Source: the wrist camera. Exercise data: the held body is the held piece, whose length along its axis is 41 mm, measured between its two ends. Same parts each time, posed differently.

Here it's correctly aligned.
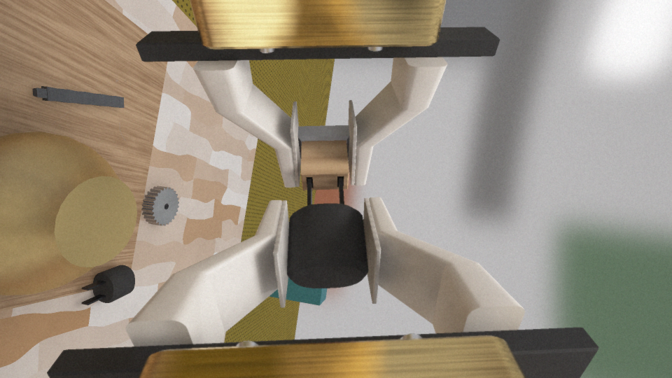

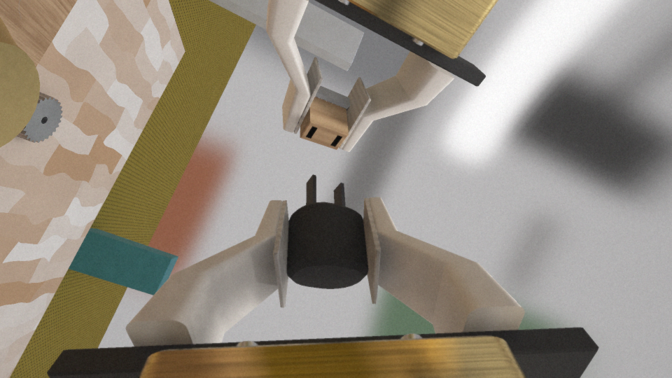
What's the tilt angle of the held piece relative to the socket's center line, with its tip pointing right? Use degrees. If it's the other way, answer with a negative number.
0.0

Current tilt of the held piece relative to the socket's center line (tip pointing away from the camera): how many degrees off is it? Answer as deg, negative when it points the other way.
0.0

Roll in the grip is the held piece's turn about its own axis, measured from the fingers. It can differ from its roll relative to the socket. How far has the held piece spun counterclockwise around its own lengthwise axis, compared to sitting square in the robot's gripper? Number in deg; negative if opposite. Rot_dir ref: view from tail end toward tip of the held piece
-27.6

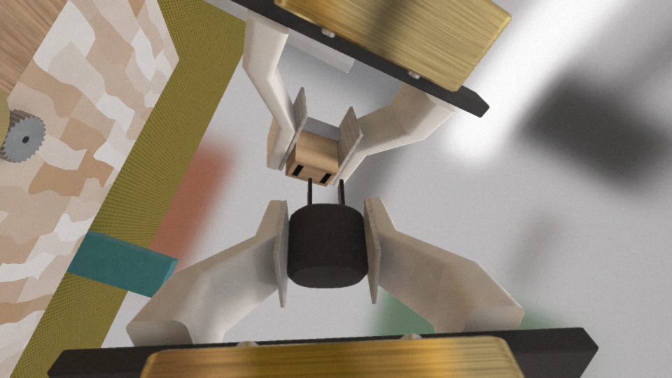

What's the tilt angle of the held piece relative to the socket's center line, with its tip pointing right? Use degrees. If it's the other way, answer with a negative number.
0.0

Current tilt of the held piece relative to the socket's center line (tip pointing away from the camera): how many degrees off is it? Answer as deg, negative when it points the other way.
0.0

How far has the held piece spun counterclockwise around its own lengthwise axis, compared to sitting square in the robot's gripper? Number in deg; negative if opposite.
-7.2

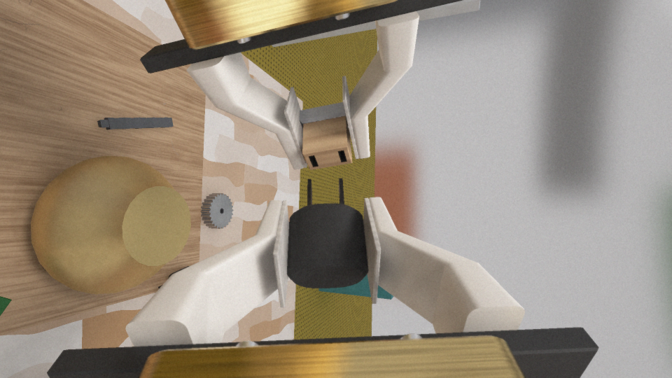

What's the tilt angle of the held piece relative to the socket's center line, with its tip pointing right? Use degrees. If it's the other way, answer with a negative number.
-0.4

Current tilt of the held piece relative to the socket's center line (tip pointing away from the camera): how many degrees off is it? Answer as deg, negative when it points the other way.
+0.1

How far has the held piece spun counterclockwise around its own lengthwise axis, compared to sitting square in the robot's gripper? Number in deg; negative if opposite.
0.0

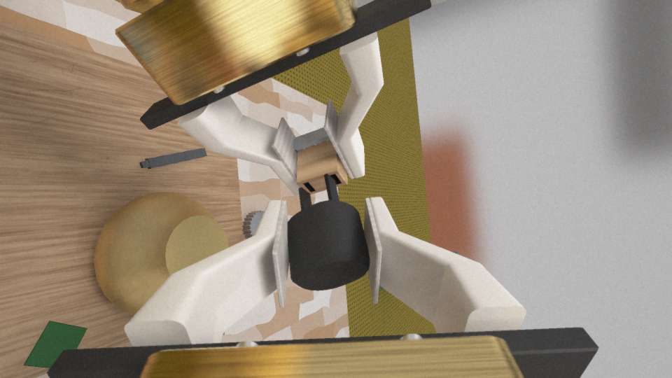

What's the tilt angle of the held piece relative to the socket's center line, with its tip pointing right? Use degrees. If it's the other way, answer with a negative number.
-7.1

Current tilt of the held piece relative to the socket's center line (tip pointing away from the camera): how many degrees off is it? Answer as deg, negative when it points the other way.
+1.8

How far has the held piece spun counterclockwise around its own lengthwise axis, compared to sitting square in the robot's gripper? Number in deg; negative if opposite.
+32.1

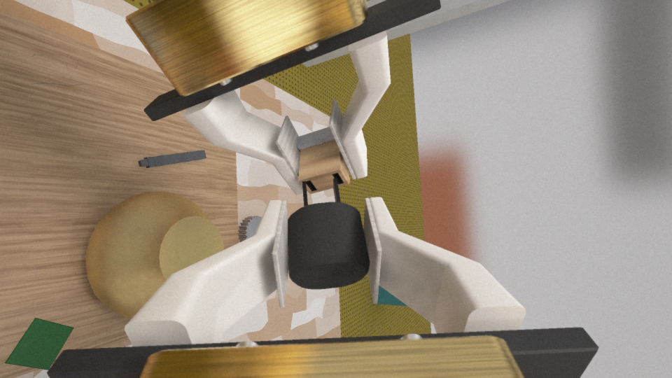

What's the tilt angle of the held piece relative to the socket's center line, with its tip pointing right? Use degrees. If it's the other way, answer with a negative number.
-6.0

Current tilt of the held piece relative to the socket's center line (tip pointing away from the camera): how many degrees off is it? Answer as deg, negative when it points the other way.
+0.6

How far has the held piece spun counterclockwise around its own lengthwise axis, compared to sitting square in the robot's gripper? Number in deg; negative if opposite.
0.0

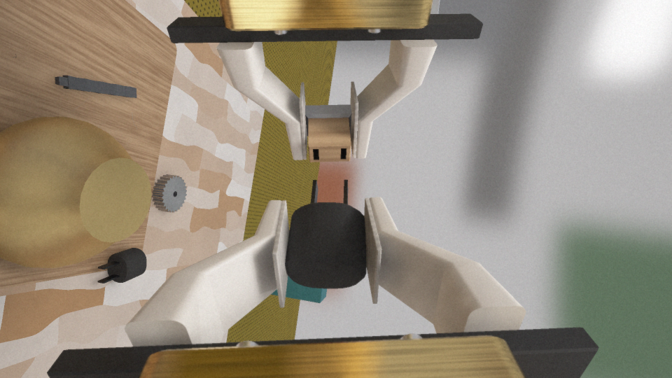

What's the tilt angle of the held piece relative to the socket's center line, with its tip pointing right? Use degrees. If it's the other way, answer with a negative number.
+4.6

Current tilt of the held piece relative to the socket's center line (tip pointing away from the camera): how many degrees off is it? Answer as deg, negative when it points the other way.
+3.3

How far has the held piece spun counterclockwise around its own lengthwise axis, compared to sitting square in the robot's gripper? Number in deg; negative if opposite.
+3.5

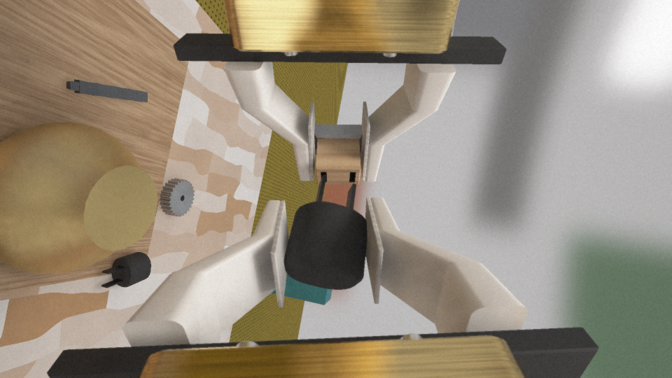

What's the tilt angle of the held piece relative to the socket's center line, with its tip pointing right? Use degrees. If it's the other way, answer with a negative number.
+7.7

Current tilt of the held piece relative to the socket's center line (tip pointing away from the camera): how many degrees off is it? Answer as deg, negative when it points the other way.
+0.5

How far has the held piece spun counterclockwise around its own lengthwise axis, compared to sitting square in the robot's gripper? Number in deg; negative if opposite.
-16.4
